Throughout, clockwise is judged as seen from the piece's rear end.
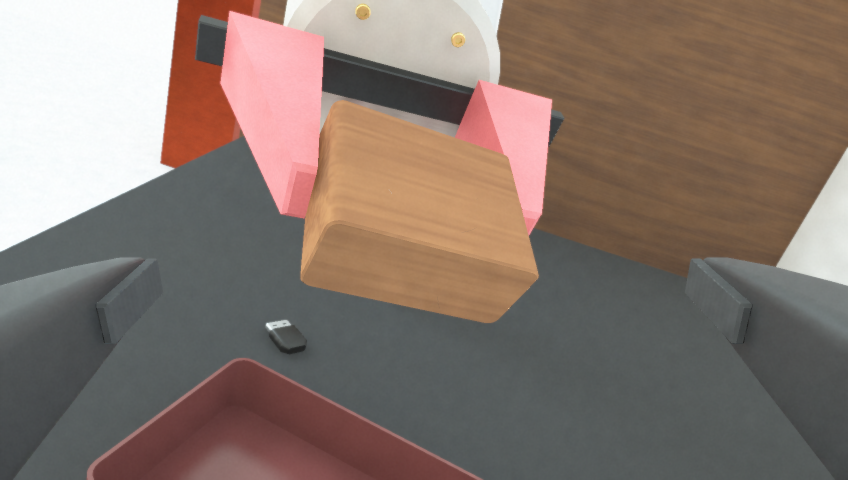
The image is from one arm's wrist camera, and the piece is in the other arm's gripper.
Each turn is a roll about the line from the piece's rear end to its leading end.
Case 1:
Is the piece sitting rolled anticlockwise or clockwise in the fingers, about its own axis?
Anticlockwise
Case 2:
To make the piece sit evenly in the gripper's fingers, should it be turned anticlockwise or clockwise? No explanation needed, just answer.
Clockwise
